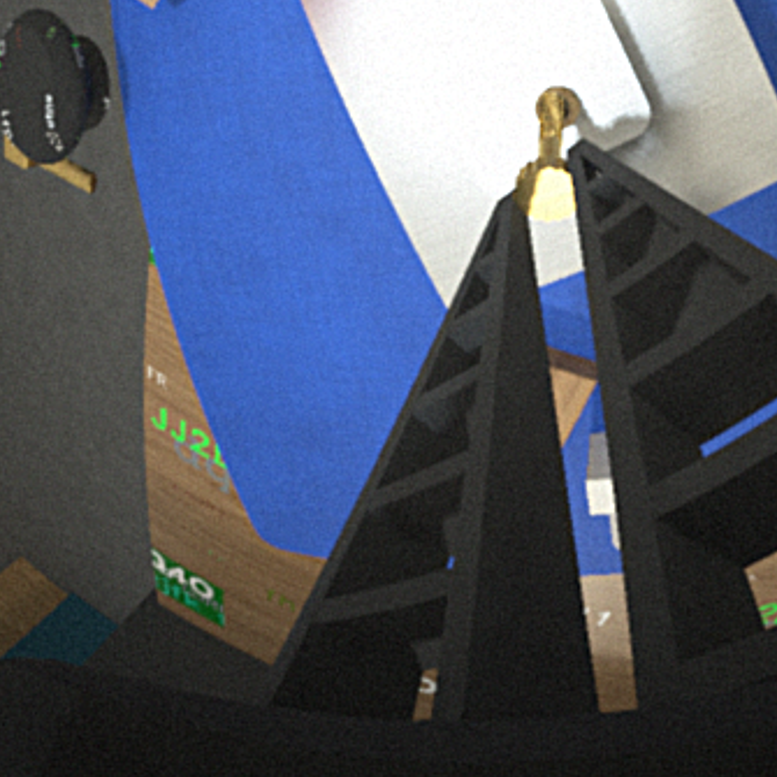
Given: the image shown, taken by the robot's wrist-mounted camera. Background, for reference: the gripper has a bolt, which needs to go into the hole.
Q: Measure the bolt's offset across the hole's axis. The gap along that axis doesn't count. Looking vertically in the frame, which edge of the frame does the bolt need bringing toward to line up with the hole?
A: The bottom edge

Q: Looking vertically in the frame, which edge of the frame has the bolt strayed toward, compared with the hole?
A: The top edge

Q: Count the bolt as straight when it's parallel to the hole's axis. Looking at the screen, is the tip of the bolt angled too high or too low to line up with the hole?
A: Too high

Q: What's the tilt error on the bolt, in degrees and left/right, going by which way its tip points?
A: 3.7° left
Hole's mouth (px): (556, 108)
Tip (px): (551, 101)
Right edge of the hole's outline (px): (569, 109)
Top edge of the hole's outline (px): (556, 95)
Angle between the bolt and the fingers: 15.7°

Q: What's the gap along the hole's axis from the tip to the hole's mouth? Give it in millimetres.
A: Hard to tell when looking along the axis: roughly 0 to 16 mm. A look from the side would help.
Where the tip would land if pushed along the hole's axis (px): (554, 97)
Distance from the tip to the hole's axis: 3 mm
